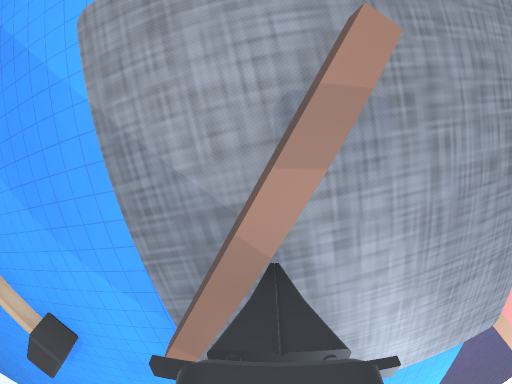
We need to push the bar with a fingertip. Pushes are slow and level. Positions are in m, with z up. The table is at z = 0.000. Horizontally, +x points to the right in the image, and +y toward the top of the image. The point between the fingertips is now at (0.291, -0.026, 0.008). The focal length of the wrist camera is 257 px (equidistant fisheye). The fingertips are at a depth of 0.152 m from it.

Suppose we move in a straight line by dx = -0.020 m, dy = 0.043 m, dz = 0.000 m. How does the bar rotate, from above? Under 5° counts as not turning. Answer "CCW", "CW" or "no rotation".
no rotation
